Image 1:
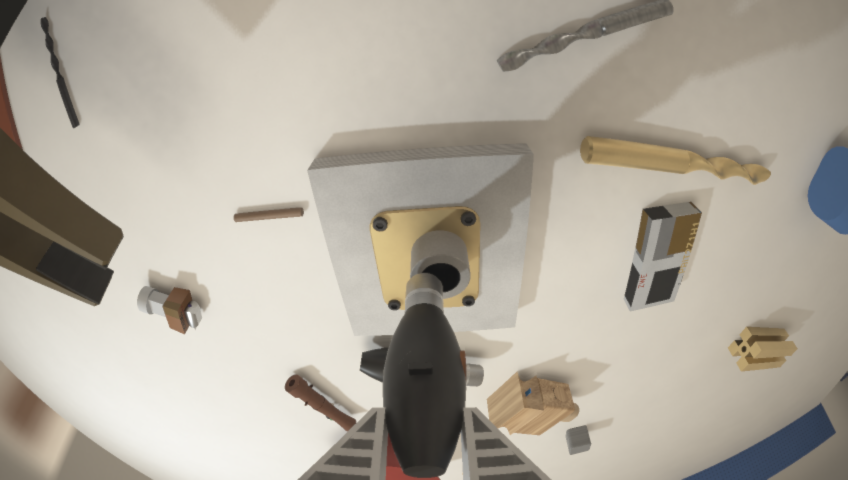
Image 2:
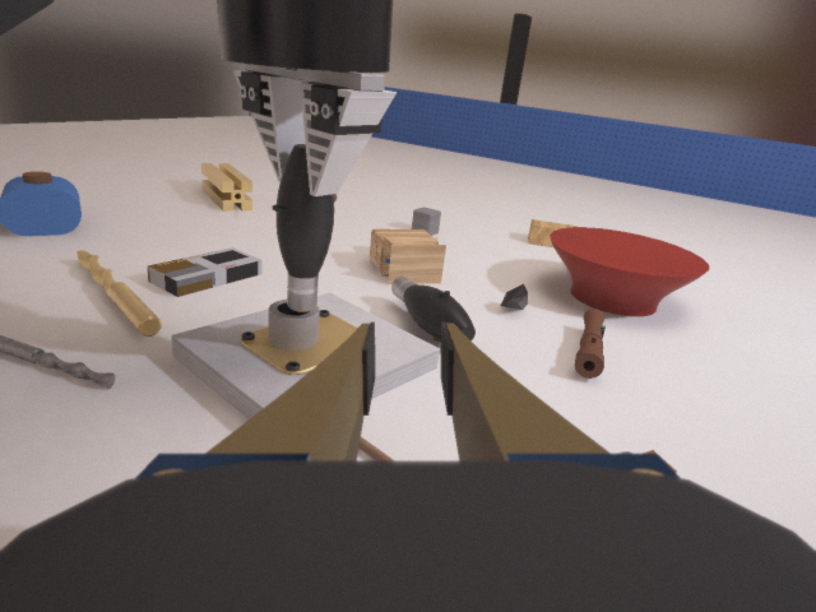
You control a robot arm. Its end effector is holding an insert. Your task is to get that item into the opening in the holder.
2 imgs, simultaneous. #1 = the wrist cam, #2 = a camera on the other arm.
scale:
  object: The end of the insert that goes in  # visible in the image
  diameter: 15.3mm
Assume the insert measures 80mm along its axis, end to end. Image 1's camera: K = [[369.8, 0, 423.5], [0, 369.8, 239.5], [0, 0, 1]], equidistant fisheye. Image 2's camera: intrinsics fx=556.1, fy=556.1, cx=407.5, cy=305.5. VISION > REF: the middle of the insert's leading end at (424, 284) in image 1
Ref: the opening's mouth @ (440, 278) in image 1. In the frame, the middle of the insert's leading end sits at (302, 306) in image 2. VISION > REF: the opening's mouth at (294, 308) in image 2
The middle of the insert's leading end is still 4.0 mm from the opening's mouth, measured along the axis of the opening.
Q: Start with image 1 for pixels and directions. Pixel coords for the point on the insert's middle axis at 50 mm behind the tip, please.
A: (424, 387)
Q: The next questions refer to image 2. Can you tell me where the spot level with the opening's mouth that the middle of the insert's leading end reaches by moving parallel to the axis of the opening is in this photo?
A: (301, 313)
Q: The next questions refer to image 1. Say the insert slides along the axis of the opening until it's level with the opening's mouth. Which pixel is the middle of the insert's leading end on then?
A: (424, 278)
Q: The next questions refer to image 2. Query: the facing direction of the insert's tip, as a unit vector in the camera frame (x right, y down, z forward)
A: [-0.11, 0.91, 0.40]
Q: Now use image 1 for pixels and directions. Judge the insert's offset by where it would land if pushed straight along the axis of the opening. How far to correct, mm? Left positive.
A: -7.0 mm
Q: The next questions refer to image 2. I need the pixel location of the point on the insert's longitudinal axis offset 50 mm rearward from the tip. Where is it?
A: (305, 210)
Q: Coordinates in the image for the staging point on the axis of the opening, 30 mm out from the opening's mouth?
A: (295, 254)
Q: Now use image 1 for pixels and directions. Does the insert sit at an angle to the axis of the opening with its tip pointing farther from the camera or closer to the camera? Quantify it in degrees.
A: 0.0°
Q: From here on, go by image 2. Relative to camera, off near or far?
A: Near
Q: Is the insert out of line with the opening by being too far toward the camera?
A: Yes
